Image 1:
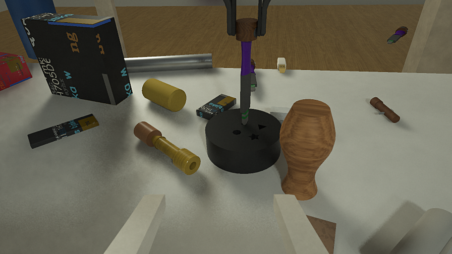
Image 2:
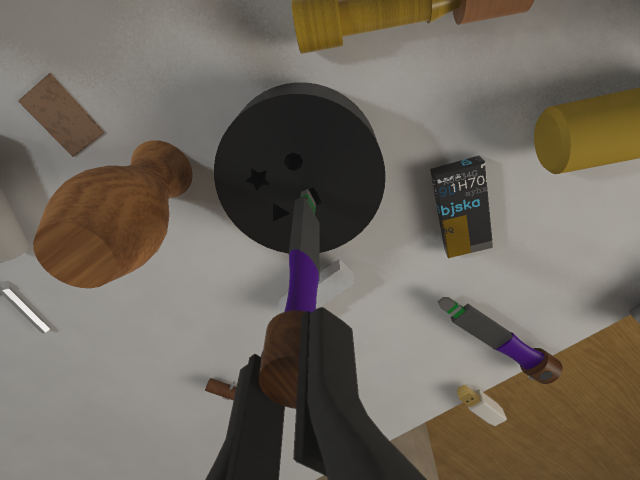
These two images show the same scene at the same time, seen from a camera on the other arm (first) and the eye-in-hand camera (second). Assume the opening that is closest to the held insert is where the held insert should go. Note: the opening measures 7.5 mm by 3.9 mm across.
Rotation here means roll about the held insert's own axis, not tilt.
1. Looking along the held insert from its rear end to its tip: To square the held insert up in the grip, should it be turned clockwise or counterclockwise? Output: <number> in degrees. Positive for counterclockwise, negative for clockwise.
+21
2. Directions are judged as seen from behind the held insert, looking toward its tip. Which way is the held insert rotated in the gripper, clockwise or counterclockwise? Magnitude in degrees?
clockwise, 21°
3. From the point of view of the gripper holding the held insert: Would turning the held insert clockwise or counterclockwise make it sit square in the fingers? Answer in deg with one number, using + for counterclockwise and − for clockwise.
+21
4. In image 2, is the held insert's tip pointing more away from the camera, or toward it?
away
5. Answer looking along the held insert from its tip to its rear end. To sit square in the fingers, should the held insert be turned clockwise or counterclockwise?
clockwise
